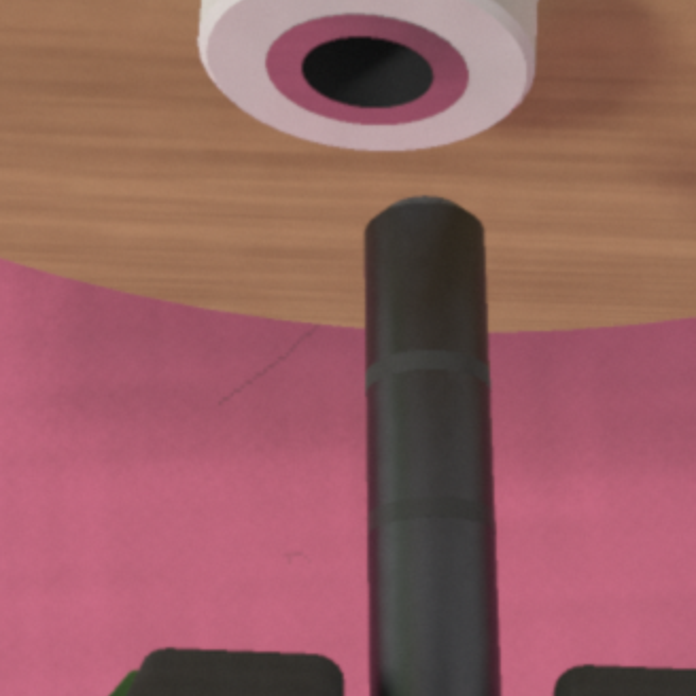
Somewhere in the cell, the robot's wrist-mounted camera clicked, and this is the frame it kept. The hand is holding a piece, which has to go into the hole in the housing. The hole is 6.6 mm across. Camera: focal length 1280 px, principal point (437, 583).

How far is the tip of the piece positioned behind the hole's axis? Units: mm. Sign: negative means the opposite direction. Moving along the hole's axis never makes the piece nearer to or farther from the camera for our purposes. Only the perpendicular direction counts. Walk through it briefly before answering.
Leading end at (424, 218), hole at (367, 73)
Gap along the axis ≈ 5.3 mm
Pushed straight in, it lands at (428, 124)
Its miss has a component of 46.7 px away from the viewer
Scale that way ≈ 10.17 px/mm
Offset = 46.7 / 10.17 = 4.6 mm
So: +4.6
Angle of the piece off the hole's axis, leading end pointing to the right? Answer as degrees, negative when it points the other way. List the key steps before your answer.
Leading end at (424, 218)
20 mm back along its center line: (432, 585)
If it were straight, that would be at (407, 593)
The difference has a component of 23.8 px to the right
At about 20.18 px/mm, that's 23.8 / 20.18 = 1.2 mm
Its rear end leans asin(1.2 / 20) = 3° that way, so its leading end points to the left
So: -3
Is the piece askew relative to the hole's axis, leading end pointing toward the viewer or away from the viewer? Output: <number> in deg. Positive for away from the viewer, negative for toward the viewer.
+6
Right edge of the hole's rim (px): (433, 77)
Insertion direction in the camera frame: [0.04, -0.99, 0.15]
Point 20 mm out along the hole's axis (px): (346, 465)
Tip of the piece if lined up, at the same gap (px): (362, 174)
